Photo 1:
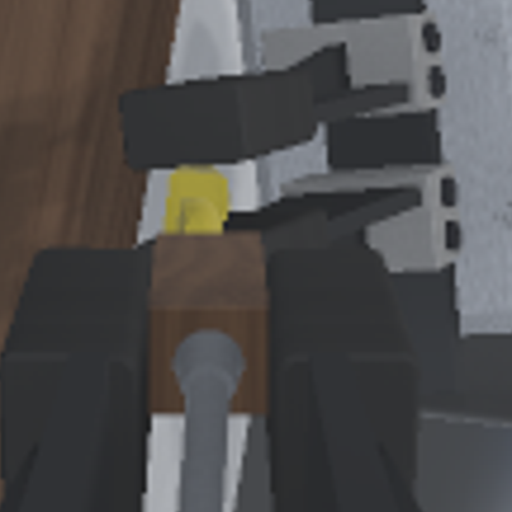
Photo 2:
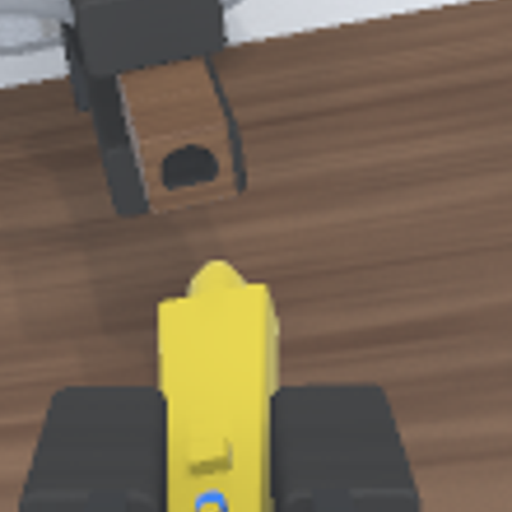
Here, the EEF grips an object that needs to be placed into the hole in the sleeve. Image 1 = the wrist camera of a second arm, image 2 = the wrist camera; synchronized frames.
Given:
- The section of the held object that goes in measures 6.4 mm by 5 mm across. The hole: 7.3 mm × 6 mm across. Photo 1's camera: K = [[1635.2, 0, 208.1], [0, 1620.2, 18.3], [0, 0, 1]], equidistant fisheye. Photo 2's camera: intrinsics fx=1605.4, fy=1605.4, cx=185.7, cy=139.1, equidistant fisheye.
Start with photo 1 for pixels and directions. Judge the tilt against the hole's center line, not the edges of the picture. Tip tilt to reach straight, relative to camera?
10.5° away from the camera.
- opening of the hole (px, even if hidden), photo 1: (208, 279)
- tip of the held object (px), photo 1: (193, 229)
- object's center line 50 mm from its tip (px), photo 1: (195, 190)
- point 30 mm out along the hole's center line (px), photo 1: (208, 200)
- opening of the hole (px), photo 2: (189, 170)
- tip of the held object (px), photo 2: (217, 271)
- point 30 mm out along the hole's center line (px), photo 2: (237, 318)
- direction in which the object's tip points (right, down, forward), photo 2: [0.01, -0.54, 0.84]
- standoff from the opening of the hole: 18.7 mm
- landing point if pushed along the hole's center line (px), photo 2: (188, 183)
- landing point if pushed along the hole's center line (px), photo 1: (191, 281)
